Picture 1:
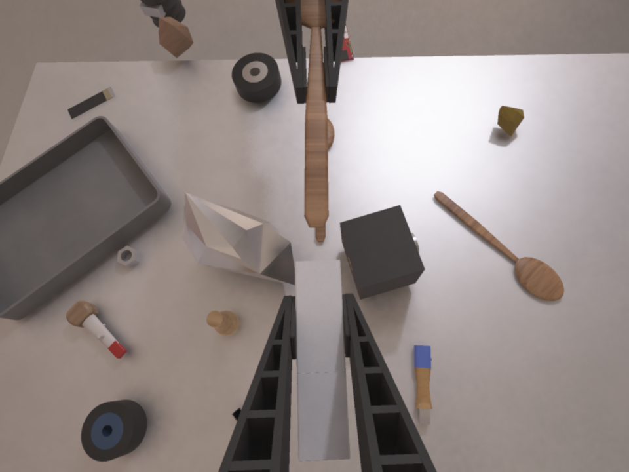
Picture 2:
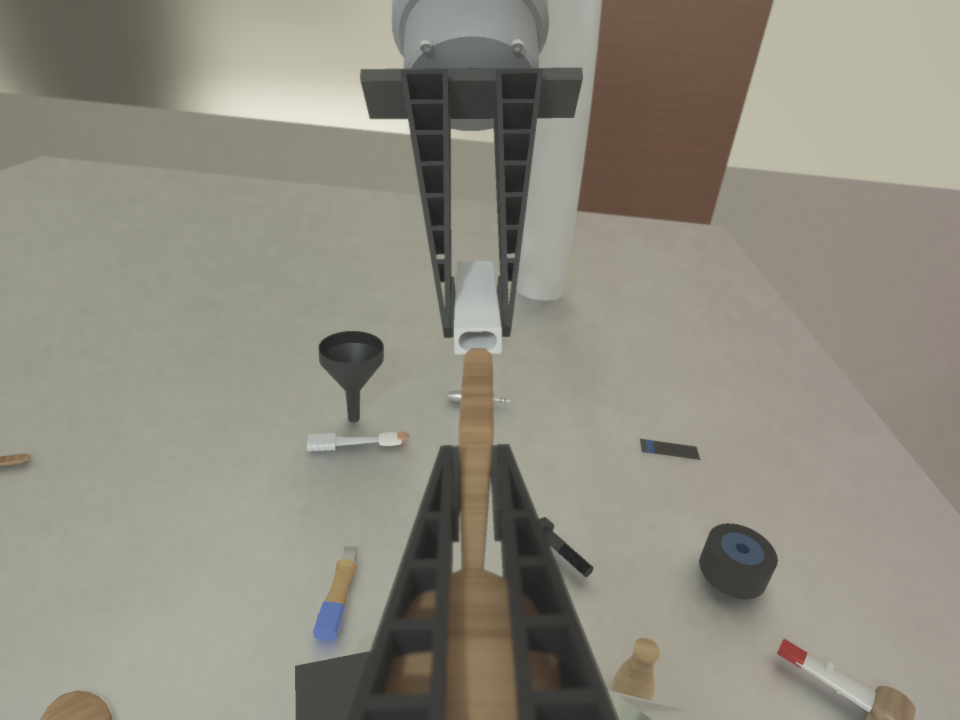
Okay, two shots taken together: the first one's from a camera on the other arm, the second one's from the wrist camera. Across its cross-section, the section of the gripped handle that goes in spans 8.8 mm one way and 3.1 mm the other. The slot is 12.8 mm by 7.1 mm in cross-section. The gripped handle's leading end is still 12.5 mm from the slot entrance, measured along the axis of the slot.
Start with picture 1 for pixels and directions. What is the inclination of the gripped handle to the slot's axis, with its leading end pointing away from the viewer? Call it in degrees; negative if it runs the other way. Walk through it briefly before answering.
Leading end at [316, 227]
50 mm back along its center line: [316, 104]
If it were straight, that would be at [312, 105]
The difference has a component of 1.4 px toward the viewer
At about 1.55 px/mm, that's 1.4 / 1.55 = 0.9 mm
Its rear end leans asin(0.9 / 50) = 1° that way, so its leading end points away from the viewer
So: 1
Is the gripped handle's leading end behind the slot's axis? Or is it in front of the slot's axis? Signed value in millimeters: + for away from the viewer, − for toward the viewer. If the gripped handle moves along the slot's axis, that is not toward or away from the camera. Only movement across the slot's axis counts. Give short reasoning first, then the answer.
Picture 1: leading end at [316, 227], slot at [317, 263]
Picture 2: leading end at [478, 350], slot at [477, 340]
Let g be the gap along the axis, d the offset away from picture 1's camera, and s the offset to the right in picture 1
s ≈ 0.1 mm
In picture 1 it looks 12.9 mm out along the axis: 0.97 g - 0.22 d = 12.9
In picture 2 it looks 3.0 mm out along the axis: 0.47 g + 0.88 d - 0.03 s = 3.0
Solving: g = 12.6 mm, d = -3.3 mm
So: -3.3
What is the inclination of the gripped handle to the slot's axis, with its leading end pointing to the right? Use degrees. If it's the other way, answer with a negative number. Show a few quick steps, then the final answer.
Leading end at [316, 227]
50 mm back along its center line: [316, 104]
If it were straight, that would be at [312, 105]
The difference has a component of 4.1 px to the right
At about 2.56 px/mm, that's 4.1 / 2.56 = 1.6 mm
Its rear end leans asin(1.6 / 50) = 2° that way, so its leading end points to the left
So: -2
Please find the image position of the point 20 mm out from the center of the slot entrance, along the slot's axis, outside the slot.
[315, 210]
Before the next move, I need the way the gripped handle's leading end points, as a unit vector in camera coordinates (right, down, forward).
[0.00, 0.96, -0.28]
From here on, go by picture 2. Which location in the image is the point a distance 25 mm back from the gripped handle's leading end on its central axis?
[477, 393]
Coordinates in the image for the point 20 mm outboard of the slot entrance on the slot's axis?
[479, 372]
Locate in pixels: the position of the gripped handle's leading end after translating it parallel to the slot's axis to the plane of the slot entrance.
[477, 331]
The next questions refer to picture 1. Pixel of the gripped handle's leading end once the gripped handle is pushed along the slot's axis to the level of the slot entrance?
[317, 261]
